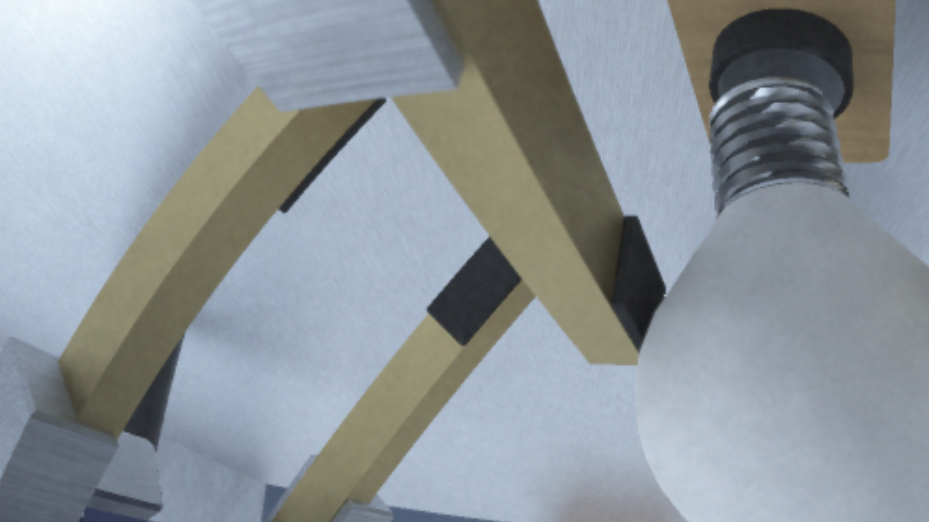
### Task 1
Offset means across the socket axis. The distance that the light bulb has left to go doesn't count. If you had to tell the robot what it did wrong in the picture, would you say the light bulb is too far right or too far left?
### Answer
I'd say it's too far left.

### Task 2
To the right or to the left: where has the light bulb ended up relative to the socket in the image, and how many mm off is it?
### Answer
To the left, 2.0 mm

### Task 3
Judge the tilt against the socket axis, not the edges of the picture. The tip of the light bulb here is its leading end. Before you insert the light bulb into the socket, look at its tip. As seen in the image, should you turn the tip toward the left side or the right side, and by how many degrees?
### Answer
The right side, 9 degrees

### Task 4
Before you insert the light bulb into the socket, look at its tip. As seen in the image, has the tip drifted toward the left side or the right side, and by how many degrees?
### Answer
The left side, 9 degrees

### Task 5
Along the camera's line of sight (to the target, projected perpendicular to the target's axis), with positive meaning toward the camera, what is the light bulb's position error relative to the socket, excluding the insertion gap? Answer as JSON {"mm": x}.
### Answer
{"mm": 2.0}
